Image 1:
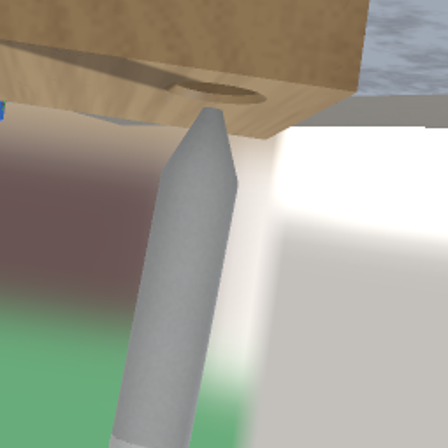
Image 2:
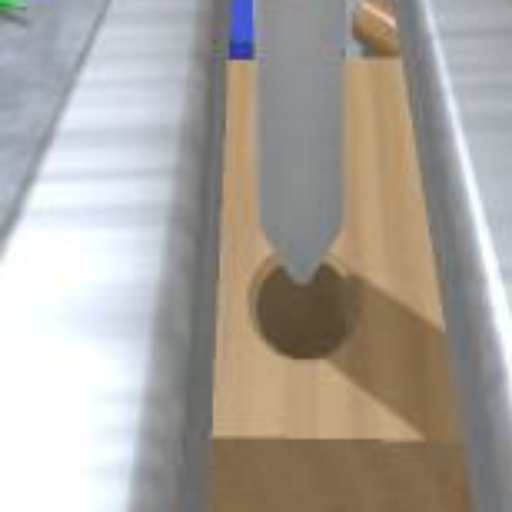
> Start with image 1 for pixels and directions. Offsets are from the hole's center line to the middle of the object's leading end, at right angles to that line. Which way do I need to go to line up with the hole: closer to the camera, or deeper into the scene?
Closer to the camera.

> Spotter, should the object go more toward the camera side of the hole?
Yes

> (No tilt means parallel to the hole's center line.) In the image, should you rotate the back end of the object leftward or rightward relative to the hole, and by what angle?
Rightward, 3°
